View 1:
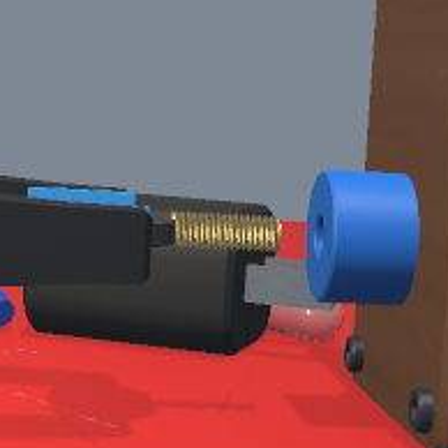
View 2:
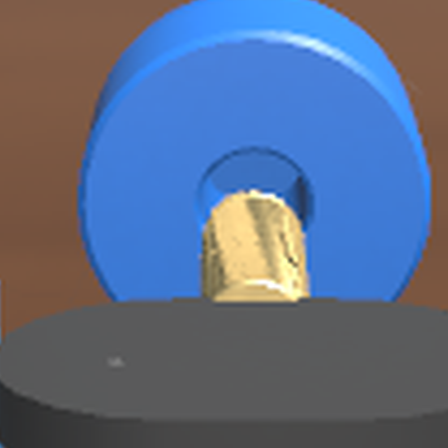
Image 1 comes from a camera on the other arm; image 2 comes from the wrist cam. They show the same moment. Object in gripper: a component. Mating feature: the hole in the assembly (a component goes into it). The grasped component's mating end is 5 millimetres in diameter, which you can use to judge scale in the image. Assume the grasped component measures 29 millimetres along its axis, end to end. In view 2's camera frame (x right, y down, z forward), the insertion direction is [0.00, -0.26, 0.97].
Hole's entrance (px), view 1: (319, 235)
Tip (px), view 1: (277, 234)
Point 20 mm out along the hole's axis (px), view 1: (172, 228)
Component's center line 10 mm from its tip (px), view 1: (204, 230)
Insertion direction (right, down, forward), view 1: [0.99, 0.06, 0.11]
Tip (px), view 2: (252, 238)
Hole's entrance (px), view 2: (254, 205)
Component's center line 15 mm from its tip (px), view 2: (255, 336)
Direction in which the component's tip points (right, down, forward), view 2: [0.00, -0.26, 0.97]
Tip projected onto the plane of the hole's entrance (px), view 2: (251, 207)
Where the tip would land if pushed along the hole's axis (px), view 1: (318, 236)
